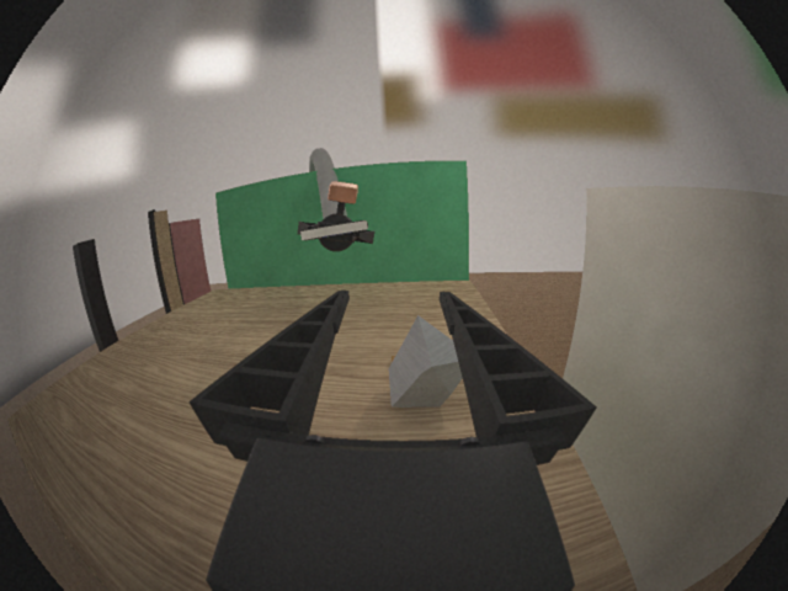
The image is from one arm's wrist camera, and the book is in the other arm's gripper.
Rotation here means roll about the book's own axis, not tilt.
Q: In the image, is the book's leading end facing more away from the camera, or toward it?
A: Toward

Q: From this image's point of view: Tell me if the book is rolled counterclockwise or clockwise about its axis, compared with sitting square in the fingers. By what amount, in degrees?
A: Counterclockwise, 17°

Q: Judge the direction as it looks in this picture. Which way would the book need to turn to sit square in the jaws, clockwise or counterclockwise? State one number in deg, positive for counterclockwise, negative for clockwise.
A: -17

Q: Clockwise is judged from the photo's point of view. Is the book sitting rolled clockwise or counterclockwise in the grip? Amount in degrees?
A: Counterclockwise, 17°

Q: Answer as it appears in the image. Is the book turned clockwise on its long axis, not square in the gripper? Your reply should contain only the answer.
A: No
